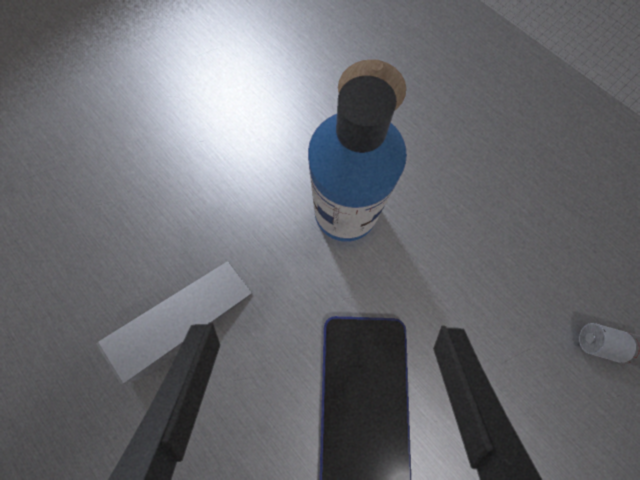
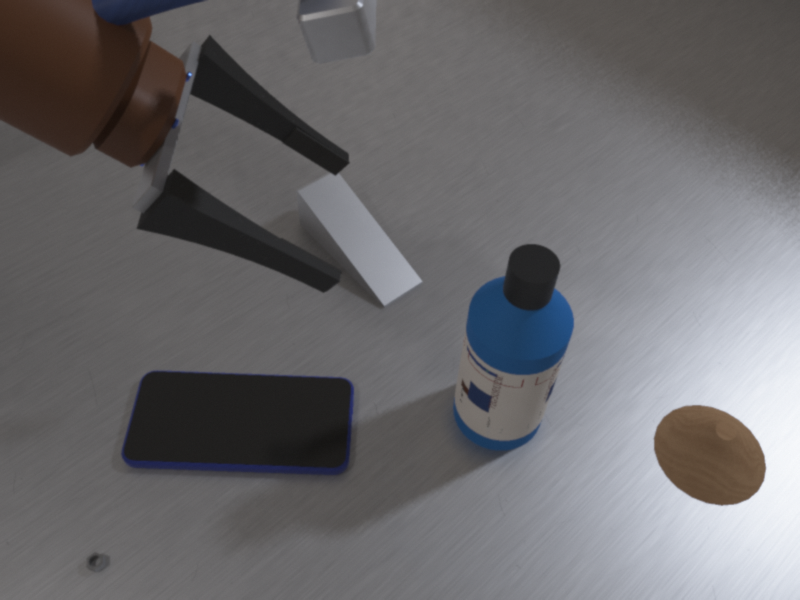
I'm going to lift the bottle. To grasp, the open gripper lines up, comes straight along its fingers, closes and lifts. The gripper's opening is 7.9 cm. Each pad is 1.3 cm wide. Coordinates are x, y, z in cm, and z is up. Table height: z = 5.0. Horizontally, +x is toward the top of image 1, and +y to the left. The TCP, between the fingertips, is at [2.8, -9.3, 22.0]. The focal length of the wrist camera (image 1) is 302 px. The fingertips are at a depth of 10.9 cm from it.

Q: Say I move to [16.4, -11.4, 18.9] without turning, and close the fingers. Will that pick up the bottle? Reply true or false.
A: true

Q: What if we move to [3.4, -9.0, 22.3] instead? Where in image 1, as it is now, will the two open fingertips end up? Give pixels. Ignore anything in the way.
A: [207, 316] and [429, 319]

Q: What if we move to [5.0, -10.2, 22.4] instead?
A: [242, 271] and [460, 273]
